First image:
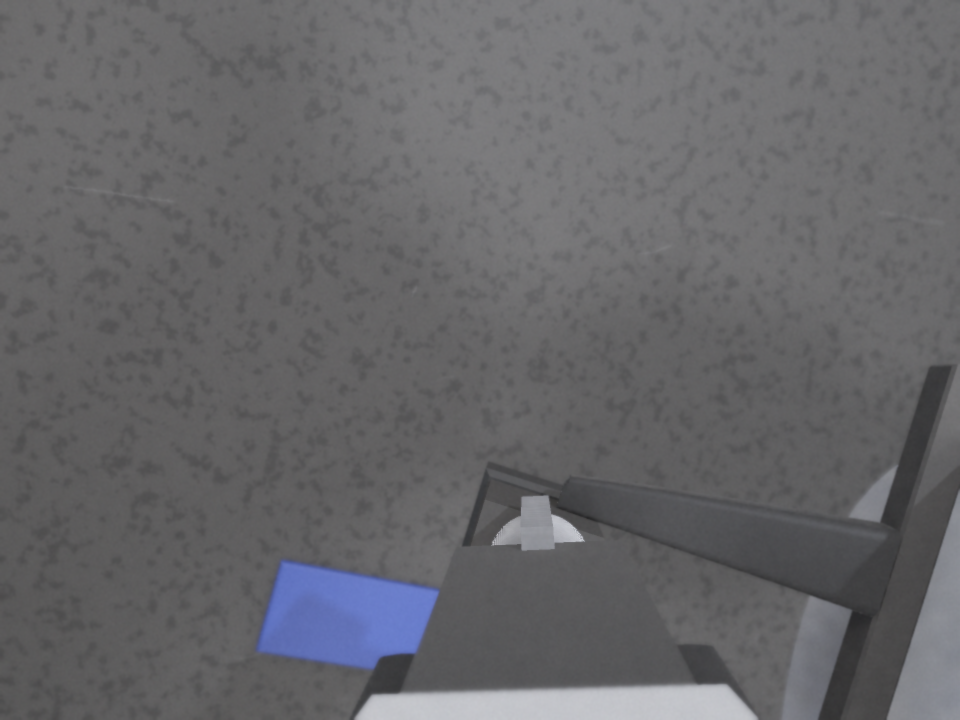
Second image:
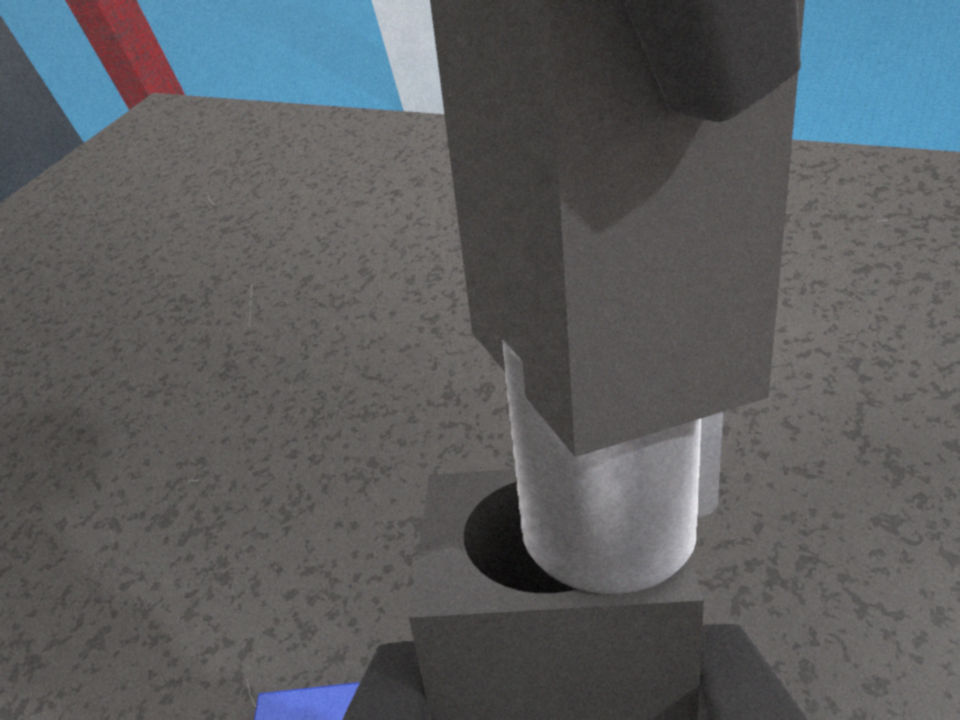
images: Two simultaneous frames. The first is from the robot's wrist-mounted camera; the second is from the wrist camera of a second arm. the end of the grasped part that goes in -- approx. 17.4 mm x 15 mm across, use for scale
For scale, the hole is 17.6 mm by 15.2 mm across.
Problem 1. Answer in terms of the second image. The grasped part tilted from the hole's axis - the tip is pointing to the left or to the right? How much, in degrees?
0.0°
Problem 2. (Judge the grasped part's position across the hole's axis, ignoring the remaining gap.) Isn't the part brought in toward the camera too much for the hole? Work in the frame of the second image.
Yes
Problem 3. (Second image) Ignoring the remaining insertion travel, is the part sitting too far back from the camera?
No.
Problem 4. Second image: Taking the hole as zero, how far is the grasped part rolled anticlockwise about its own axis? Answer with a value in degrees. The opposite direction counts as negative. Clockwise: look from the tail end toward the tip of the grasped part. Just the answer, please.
20.6
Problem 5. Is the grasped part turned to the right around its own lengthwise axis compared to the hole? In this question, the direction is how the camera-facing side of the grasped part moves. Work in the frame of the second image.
yes
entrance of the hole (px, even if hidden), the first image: (521, 593)
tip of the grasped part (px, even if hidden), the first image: (538, 562)
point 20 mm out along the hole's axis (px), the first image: (519, 648)
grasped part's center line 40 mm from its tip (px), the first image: (546, 685)
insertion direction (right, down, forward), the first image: [0.06, 0.01, 1.00]
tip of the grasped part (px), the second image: (607, 532)
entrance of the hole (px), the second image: (547, 529)
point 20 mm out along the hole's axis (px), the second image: (530, 330)
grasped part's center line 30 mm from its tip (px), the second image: (596, 198)
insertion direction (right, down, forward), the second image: [0.11, 0.88, 0.46]
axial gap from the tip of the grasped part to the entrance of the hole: 0.0002 m
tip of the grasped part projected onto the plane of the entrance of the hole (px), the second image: (607, 533)
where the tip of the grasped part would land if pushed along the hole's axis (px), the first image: (538, 562)
